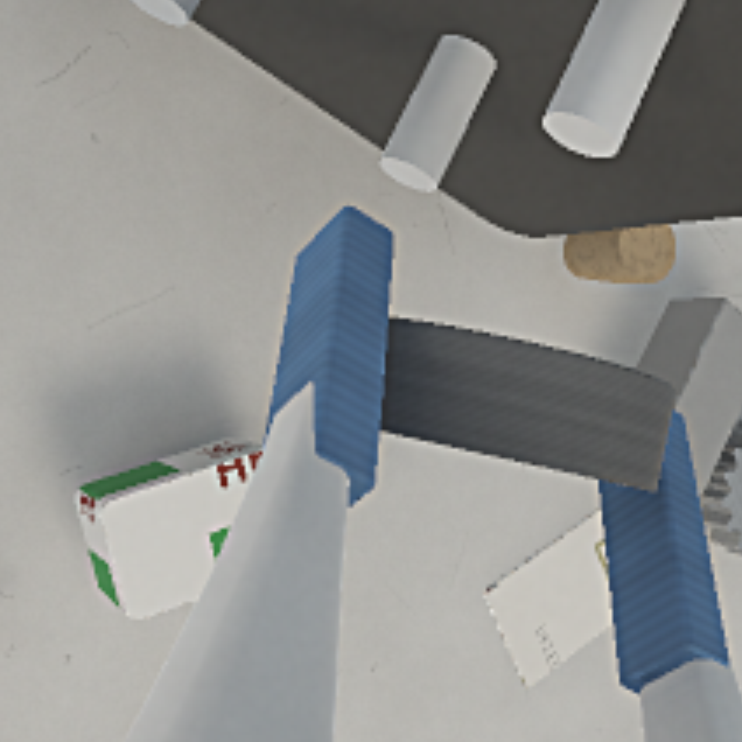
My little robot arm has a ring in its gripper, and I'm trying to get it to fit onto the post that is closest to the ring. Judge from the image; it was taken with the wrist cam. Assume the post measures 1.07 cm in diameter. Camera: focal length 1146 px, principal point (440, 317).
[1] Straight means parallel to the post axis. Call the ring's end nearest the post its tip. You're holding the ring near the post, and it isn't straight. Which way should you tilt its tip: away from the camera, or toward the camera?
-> away
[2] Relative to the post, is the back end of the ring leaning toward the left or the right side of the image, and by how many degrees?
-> Toward the right side, 12.2 degrees
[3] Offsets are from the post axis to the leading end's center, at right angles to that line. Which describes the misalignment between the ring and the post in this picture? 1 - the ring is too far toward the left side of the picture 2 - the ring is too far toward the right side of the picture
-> 2
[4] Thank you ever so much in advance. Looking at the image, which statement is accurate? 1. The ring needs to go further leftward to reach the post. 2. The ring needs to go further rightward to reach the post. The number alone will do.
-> 1
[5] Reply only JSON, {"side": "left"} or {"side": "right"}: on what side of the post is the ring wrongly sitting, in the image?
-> {"side": "right"}
